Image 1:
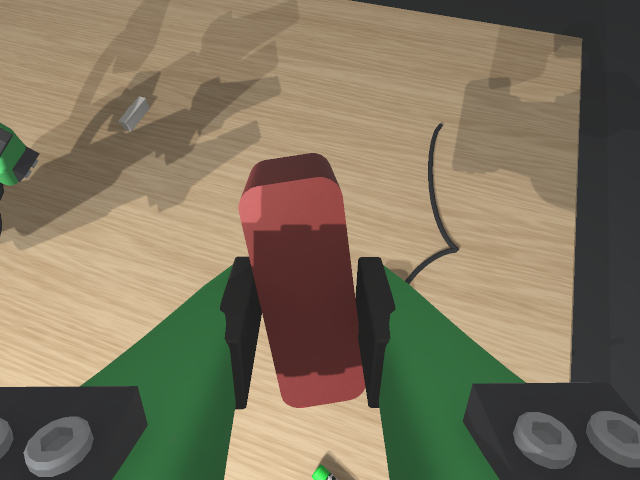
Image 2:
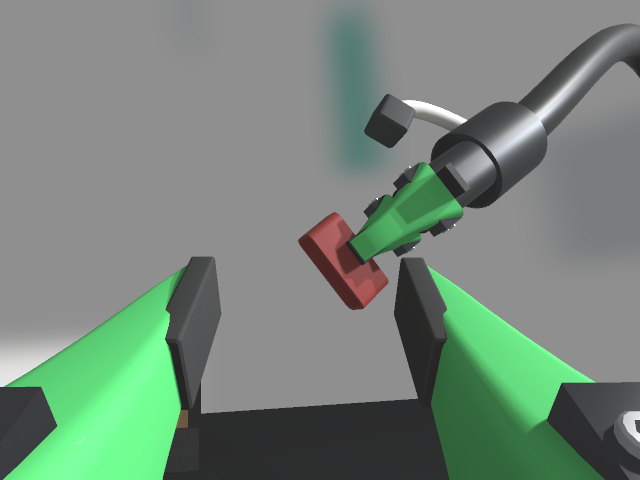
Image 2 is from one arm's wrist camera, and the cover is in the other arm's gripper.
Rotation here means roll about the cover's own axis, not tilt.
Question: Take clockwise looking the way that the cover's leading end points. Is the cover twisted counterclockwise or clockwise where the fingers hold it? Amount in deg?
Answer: Counterclockwise, 9 degrees
